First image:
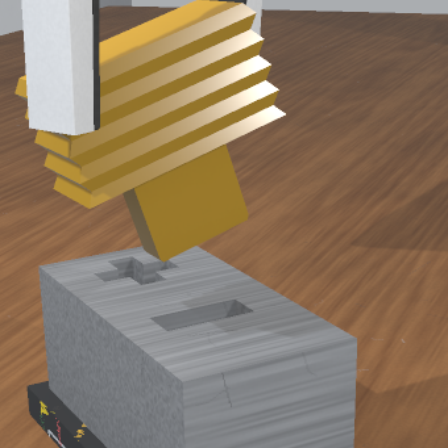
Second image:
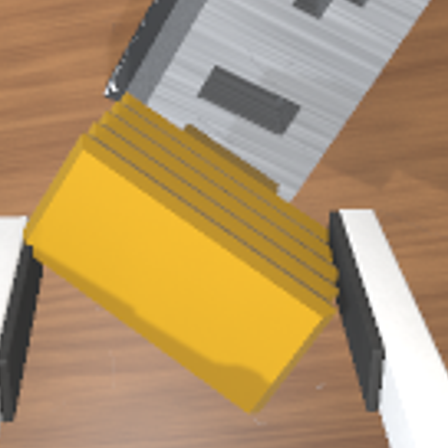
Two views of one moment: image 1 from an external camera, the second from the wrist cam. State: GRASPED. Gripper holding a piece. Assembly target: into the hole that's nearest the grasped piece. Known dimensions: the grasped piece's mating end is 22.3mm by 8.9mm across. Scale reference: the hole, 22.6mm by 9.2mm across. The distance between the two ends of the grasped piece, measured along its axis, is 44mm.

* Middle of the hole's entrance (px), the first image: (202, 314)
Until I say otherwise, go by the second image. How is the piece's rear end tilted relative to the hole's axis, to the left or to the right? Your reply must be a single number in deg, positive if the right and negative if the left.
-12
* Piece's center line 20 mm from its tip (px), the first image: (168, 152)
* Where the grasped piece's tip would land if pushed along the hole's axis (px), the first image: (200, 327)
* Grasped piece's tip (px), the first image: (197, 236)
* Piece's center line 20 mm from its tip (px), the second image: (201, 211)
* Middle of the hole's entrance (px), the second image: (249, 101)
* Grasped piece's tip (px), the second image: (222, 168)
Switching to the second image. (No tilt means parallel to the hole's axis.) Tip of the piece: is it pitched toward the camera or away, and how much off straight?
Away, 12°
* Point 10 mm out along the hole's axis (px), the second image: (251, 124)
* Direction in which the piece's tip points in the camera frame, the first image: [0.31, 0.84, 0.45]
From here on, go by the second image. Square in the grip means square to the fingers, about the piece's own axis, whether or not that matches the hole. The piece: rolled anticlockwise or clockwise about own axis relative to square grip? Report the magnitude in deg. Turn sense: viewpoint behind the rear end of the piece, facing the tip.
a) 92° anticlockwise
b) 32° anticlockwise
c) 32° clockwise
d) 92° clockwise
c
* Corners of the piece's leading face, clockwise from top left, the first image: (148, 253), (229, 212), (247, 219), (163, 262)
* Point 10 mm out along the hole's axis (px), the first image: (201, 274)
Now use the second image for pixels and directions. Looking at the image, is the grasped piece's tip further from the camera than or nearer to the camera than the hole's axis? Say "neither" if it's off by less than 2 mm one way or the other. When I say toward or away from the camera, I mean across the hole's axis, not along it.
Further
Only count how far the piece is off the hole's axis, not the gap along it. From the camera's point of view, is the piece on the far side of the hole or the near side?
The far side
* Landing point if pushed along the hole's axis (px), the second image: (221, 115)
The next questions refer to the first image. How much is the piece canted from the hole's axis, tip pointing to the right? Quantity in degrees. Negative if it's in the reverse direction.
16
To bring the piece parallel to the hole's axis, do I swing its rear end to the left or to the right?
Right
